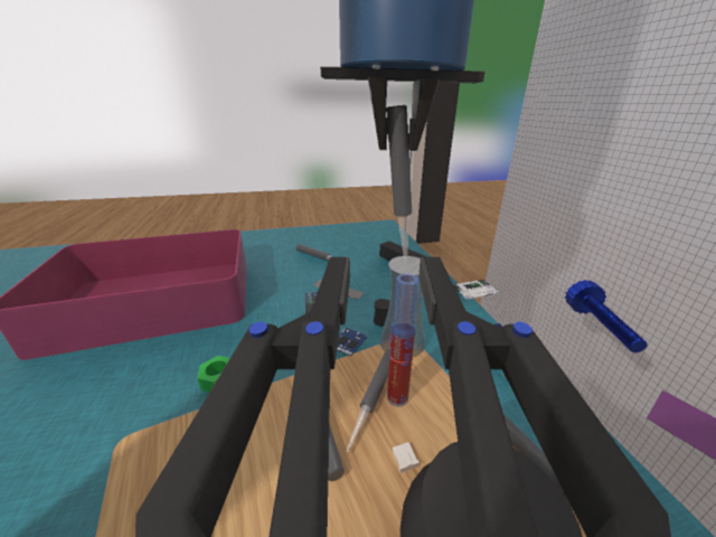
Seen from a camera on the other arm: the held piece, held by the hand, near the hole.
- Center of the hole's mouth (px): (407, 278)
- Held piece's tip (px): (406, 264)
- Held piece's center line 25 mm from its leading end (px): (404, 236)
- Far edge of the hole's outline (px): (407, 275)
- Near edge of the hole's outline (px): (407, 282)
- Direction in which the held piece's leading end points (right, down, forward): [0.10, 0.91, 0.41]
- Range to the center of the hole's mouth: 25.5 cm
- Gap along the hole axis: 7.6 mm
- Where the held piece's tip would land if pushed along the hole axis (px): (405, 272)

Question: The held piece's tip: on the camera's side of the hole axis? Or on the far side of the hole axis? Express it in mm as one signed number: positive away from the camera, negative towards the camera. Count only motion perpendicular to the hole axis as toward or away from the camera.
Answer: 9.7

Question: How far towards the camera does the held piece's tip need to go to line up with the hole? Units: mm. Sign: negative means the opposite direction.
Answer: 9.7

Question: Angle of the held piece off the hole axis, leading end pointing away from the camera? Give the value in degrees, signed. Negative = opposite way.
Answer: -1

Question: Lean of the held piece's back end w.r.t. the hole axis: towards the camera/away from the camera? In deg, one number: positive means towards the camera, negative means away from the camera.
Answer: -1

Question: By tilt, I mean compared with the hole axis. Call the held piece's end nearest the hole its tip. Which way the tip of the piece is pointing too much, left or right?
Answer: It points too much to the right.

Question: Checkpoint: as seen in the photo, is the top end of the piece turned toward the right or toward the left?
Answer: left
